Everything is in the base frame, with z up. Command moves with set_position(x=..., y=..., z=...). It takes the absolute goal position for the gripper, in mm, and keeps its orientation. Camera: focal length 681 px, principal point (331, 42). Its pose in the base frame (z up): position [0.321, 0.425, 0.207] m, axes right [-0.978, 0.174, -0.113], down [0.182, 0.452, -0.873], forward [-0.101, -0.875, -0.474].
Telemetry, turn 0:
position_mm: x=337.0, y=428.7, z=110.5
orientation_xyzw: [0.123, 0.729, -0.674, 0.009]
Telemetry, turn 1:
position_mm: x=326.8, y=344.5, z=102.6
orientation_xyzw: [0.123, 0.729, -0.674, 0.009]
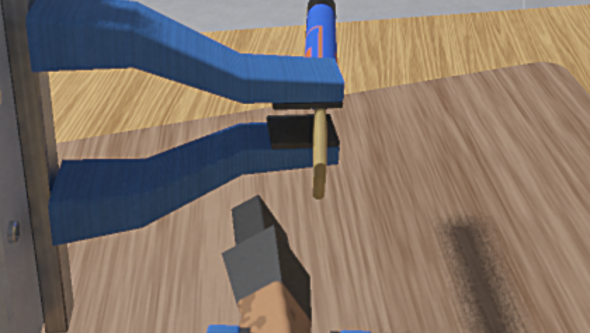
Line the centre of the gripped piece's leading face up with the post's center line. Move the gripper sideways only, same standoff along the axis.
set_position(x=312.5, y=346.0, z=110.6)
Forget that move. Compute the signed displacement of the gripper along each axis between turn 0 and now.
x=-10.2, y=-84.2, z=-7.9
